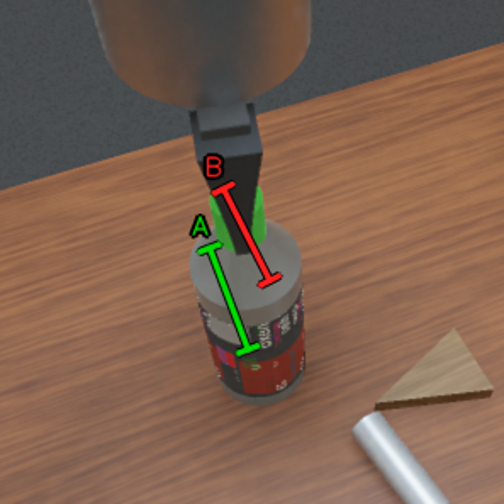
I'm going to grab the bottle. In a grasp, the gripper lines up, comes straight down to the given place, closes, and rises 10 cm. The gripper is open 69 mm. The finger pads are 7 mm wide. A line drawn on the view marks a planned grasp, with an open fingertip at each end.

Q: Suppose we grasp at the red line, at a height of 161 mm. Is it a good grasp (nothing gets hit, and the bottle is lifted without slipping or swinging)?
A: Yes
